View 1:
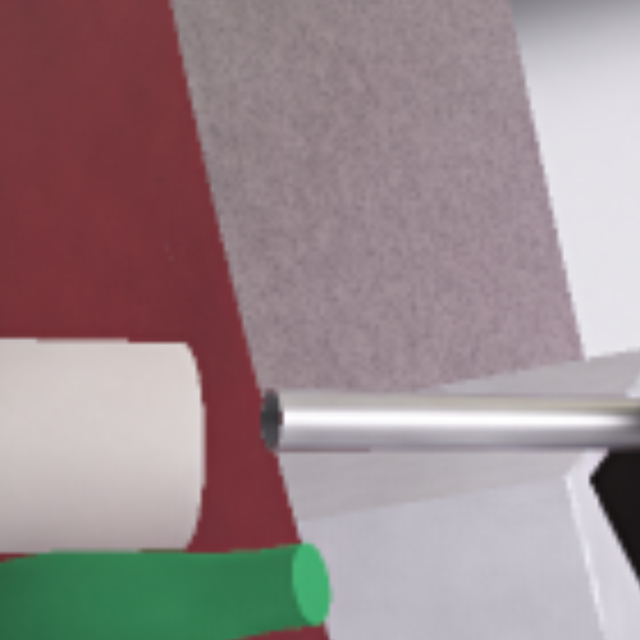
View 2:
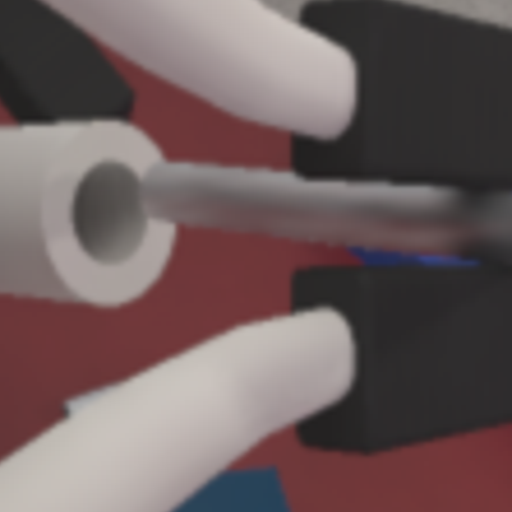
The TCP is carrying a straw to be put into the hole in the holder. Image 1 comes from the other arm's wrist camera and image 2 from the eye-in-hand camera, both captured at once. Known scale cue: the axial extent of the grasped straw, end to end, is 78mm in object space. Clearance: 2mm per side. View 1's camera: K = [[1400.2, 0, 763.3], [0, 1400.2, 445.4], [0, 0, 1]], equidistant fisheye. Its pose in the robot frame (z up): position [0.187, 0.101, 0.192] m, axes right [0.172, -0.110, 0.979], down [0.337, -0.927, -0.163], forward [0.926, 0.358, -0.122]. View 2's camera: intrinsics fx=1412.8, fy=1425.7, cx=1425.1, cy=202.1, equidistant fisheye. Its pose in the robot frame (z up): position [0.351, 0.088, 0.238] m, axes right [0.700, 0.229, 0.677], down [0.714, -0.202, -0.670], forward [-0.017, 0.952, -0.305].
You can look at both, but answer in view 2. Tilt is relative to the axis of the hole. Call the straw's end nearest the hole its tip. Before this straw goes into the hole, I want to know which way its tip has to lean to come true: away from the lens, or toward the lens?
Away from the lens

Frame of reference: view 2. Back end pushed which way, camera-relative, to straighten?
Toward the camera.

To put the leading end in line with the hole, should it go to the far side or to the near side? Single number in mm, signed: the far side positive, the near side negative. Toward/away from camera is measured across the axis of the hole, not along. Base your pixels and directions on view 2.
-1.2
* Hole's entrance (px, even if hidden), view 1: (178, 445)
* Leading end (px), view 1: (271, 419)
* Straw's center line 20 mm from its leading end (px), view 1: (491, 422)
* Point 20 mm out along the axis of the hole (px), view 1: (415, 445)
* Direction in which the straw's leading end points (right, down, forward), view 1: [-0.75, 0.00, -0.66]
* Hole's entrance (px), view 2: (110, 213)
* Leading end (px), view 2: (160, 191)
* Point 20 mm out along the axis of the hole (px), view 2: (229, 215)
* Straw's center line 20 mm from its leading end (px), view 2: (297, 206)
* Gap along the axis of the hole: 7.2 mm
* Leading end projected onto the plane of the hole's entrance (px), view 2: (121, 190)
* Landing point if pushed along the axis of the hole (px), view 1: (181, 419)

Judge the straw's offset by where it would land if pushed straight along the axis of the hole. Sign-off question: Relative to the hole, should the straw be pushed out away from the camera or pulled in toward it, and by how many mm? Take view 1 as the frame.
Out away from the camera, 0.9 mm

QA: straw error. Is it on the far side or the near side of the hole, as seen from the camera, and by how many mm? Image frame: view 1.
Near side, 0.9 mm

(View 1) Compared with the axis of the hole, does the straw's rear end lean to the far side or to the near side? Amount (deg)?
4 degrees to the far side
